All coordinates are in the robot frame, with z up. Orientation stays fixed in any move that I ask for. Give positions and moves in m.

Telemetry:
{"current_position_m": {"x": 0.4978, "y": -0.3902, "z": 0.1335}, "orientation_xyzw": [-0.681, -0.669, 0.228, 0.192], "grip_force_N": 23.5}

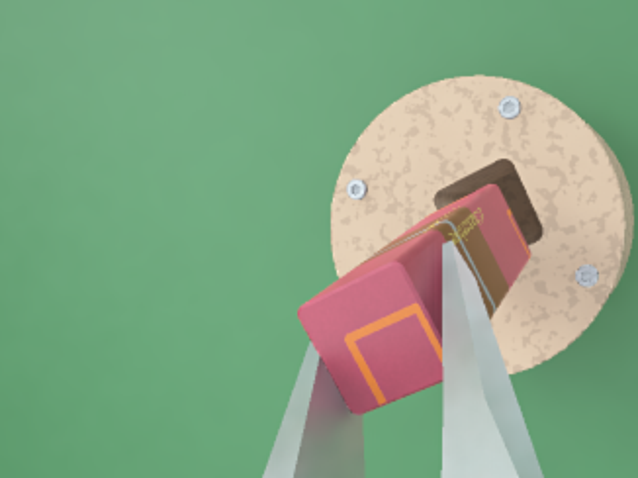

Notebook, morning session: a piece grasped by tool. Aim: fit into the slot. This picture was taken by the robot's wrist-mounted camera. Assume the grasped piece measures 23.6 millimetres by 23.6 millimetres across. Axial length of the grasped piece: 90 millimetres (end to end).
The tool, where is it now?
{"x": 0.4978, "y": -0.3902, "z": 0.1335}
